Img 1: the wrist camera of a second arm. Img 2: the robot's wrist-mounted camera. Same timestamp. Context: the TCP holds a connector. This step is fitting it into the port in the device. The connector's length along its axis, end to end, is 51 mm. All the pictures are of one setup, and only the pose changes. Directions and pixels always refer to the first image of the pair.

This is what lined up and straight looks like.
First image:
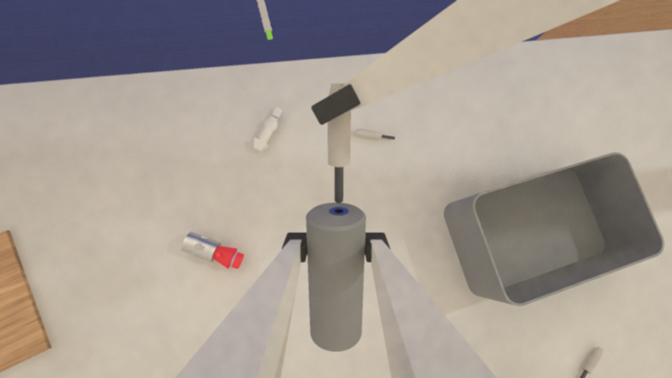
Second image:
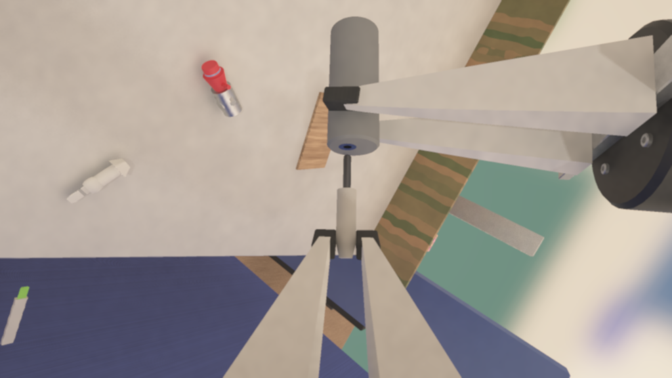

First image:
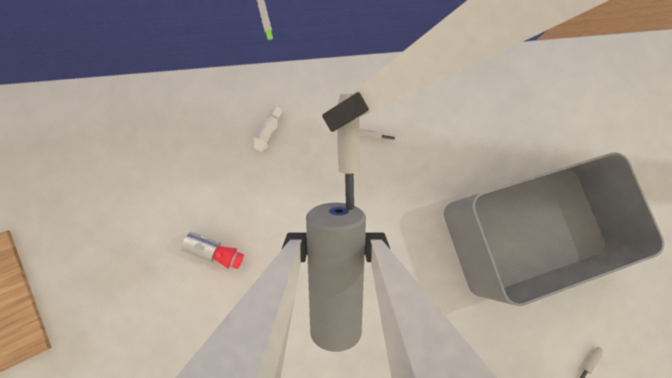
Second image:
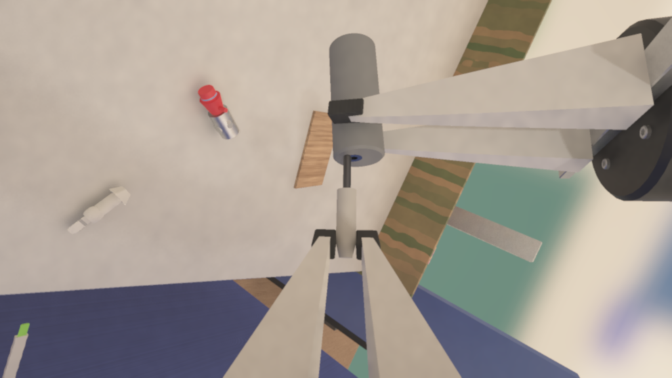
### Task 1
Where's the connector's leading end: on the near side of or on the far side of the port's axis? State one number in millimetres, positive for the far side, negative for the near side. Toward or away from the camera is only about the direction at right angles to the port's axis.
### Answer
2.1

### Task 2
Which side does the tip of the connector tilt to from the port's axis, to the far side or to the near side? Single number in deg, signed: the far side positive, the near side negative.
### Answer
-4.3
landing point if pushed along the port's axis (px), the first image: (350, 209)
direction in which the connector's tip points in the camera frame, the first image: [0.03, 0.95, 0.31]

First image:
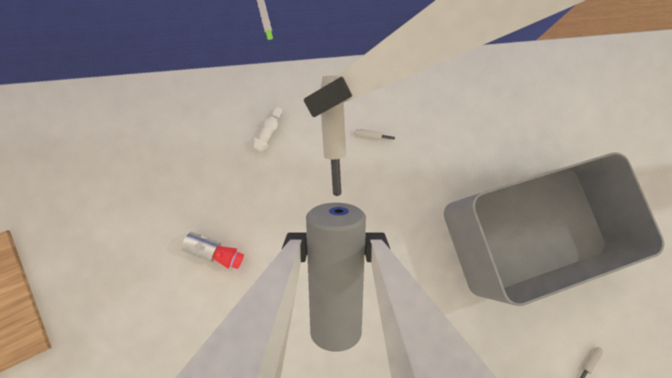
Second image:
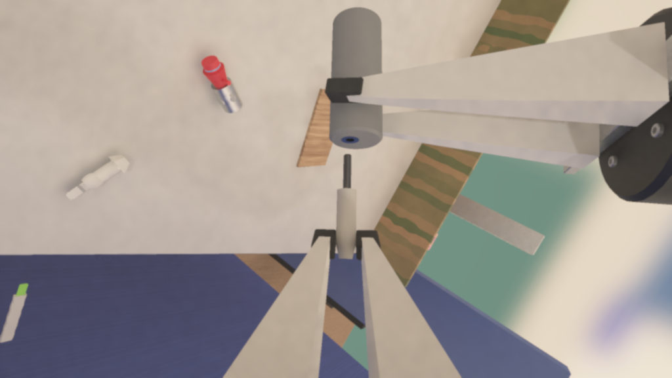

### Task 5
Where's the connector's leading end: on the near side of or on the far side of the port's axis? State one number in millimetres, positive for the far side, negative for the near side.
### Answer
1.4

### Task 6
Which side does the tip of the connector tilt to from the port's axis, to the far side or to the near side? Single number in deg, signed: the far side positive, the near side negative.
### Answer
-1.0
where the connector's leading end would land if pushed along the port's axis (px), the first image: (337, 209)
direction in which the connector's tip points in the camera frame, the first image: [0.05, 0.93, 0.36]

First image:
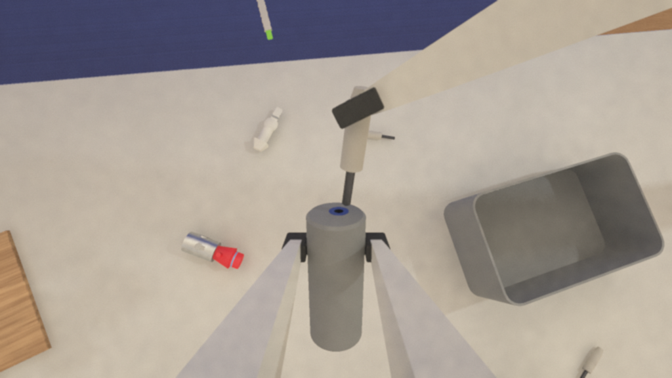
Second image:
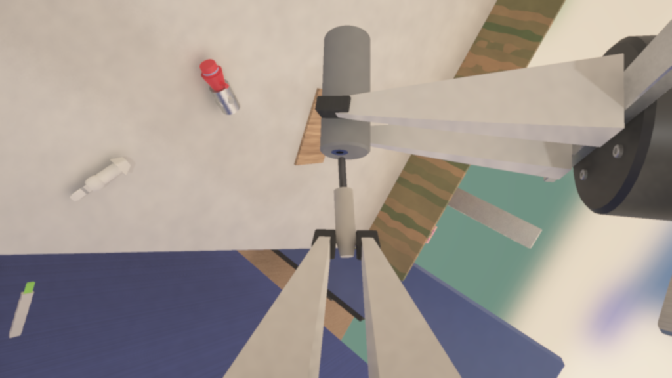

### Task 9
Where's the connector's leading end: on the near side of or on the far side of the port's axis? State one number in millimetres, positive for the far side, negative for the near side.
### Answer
-2.0

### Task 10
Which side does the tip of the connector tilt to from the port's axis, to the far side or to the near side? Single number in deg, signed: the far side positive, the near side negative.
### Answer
5.8
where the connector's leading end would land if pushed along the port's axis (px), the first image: (345, 213)
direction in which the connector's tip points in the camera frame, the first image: [-0.11, 0.88, 0.47]
